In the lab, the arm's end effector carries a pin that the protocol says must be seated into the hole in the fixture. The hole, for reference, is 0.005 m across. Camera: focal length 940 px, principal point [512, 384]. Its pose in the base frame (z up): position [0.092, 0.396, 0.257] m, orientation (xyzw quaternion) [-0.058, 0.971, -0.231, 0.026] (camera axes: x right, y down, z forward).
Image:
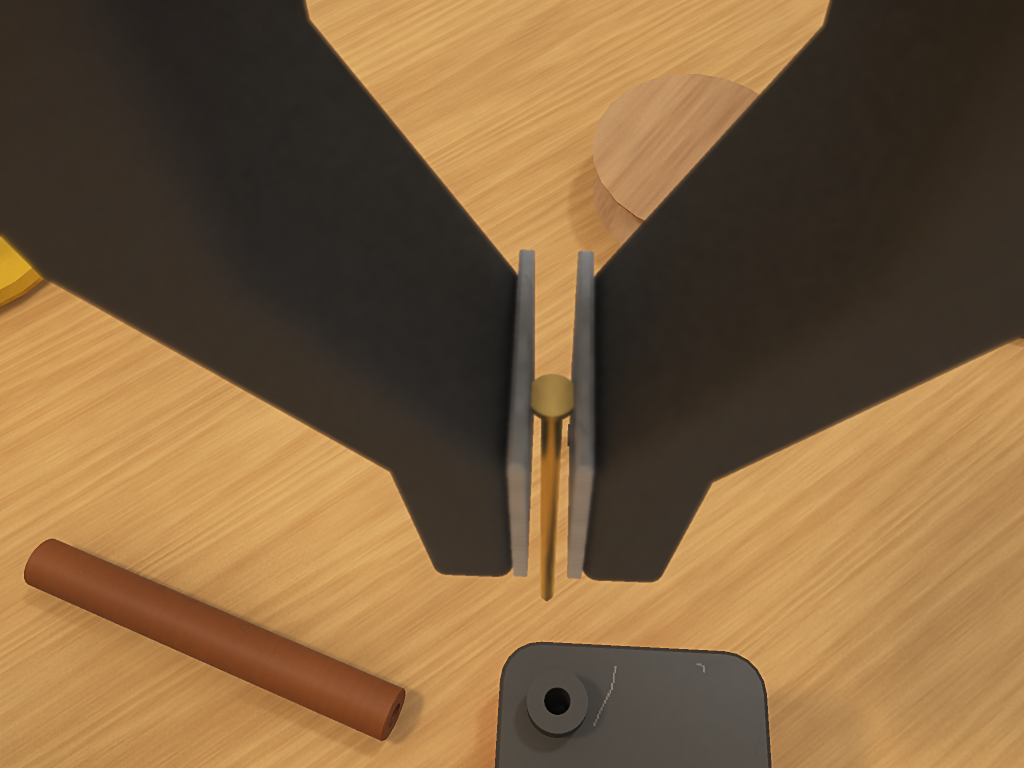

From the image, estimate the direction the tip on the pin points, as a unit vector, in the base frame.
[-0.01, 0.10, -1.00]

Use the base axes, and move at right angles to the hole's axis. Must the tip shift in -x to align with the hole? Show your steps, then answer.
Move right ≈ 2.3 mm, along [-0.99, -0.12, 0.00]
Move down in the image ≈ 8.3 mm, along [-0.12, 0.99, 0.00]
x: 2.3 × -0.99 + 8.3 × -0.12 = -3.3 mm
Answer: Yes

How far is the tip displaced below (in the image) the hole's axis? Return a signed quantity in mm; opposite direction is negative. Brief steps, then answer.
Tip at [546, 600], hole at [557, 701]
Gap along the axis ≈ 44.0 mm
Pushed straight in, it lands at [544, 656]
Its miss has a component of 44.8 px up in the image
Scale that way ≈ 5.39 px/mm
Offset = 44.8 / 5.39 = 8.3 mm
Answer: -8.3

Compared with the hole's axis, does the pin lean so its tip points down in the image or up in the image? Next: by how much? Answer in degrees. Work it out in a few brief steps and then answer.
Tip at [546, 600]
50 mm back along its center line: [551, 441]
If it were straight, that would be at [550, 482]
The difference has a component of 42.6 px up in the image
At about 8.78 px/mm, that's 42.6 / 8.78 = 4.9 mm
Its top leans asin(4.9 / 50) = 6° that way, so its tip points down in the image
Answer: Down, 6°

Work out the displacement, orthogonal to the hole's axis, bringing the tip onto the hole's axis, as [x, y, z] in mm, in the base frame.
[-3.3, 8.0, 0.0]
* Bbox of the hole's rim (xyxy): [544, 687, 570, 714]
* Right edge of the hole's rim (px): [570, 701]
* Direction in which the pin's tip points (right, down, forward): [0.02, 0.54, 0.84]
